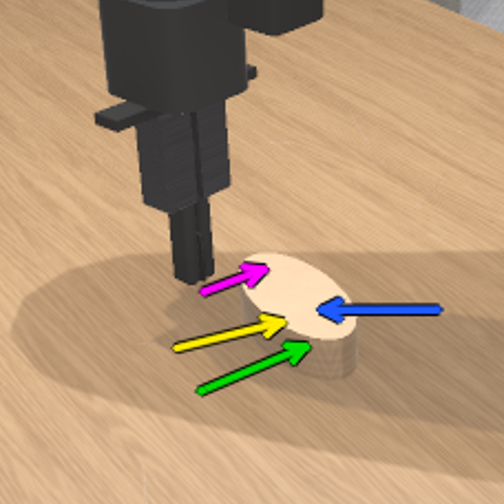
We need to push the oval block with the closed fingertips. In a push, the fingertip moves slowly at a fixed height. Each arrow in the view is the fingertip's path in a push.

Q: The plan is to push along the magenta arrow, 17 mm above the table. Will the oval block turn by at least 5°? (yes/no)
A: yes
